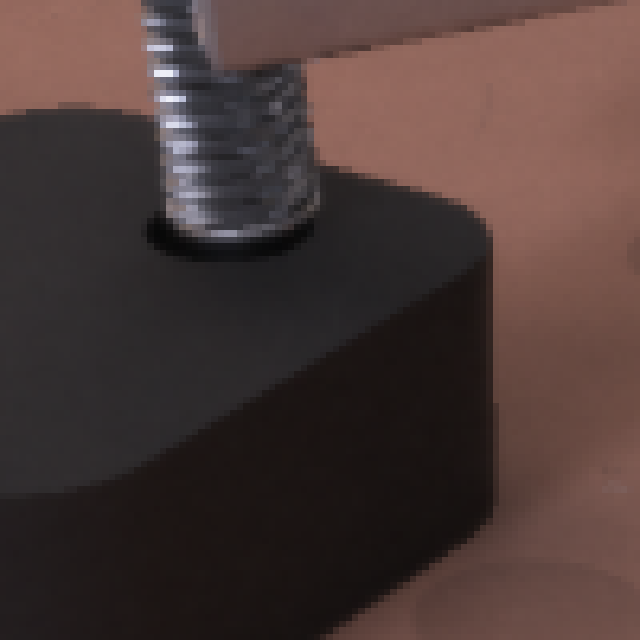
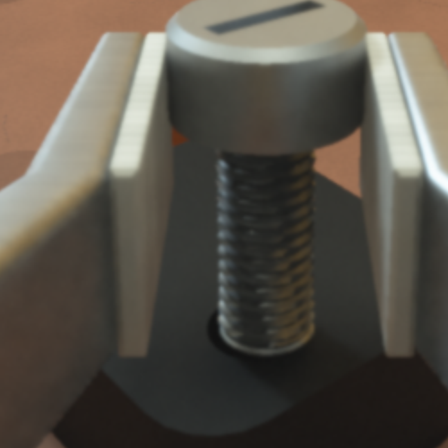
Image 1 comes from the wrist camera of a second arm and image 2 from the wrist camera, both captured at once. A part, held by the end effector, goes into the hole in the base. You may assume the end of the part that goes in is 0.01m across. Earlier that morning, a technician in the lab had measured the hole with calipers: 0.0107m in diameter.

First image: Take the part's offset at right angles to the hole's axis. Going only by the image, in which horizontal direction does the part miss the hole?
Rightward
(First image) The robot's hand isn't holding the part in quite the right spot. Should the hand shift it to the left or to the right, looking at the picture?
It should shift it to the left.
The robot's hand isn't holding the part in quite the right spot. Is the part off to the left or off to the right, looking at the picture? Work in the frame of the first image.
It's off to the right.
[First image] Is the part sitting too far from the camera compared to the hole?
Yes
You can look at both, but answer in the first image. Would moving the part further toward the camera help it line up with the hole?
Yes
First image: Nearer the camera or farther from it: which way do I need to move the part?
Nearer the camera.
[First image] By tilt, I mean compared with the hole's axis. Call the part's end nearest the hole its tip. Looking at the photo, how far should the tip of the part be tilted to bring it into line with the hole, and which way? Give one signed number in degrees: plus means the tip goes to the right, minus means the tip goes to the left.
-5°
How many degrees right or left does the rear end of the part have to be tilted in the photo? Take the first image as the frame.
5° right.
